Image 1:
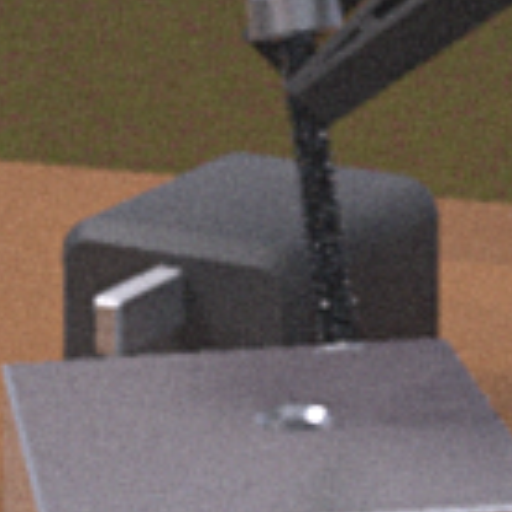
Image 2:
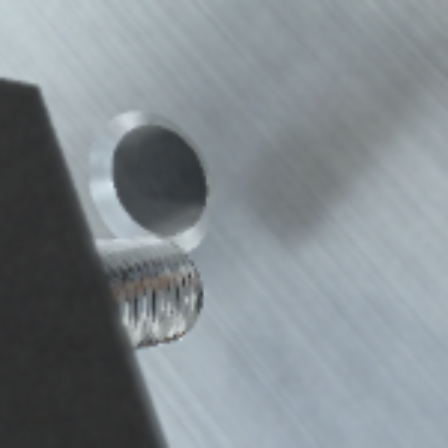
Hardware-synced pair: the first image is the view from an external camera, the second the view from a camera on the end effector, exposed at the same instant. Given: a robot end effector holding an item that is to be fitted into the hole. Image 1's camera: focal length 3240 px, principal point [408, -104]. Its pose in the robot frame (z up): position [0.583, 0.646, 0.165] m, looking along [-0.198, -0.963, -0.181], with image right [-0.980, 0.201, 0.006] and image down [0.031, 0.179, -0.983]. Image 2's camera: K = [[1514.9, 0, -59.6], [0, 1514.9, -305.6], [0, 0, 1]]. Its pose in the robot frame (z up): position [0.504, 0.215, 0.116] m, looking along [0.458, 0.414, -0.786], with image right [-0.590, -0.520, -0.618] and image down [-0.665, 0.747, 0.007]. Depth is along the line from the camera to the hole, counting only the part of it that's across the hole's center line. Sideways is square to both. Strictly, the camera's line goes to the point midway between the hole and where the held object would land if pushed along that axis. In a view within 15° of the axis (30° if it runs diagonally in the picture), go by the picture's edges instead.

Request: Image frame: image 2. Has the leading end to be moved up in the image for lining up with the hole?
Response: yes
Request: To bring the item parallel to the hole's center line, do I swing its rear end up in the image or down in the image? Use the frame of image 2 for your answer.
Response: down
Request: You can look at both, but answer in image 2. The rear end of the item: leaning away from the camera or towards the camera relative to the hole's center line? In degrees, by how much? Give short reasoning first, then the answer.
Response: Leading end at [158, 290]
10 mm back along its center line: [94, 297]
If it were straight, that would be at [64, 348]
The difference has a component of 43.3 px towards the camera
At about 14.47 px/mm, that's 43.3 / 14.47 = 3.0 mm
Its rear end leans asin(3.0 / 10) = 17° that way, so its leading end points away from the camera
Answer: towards, 17 degrees
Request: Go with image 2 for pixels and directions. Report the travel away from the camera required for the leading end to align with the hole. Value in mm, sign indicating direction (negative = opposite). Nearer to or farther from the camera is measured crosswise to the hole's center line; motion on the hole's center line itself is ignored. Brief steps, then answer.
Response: Image 2: leading end at [158, 290], hole at [149, 184]
Image 1: leading end at [339, 349], hole at [292, 418]
Let g be the gap along the axis, d the offset away from image 2's camera, and s the offset downward in image 2
s ≈ 5.6 mm
In image 2 it looks 2.4 mm out along the axis: 0.57 g + 0.82 d - 0.04 s = 2.4
In image 1 it looks 8.4 mm out along the axis: 0.94 g - 0.34 d - 0.02 s = 8.4
Solving: g = 8.2 mm, d = -2.5 mm
Answer: +2.5
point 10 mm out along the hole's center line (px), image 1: [292, 341]
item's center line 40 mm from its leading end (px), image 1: [296, 29]
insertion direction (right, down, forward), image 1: [-0.01, 0.98, 0.18]
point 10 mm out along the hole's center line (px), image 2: [65, 227]
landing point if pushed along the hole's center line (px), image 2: [222, 249]
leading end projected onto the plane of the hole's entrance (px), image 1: [339, 412]
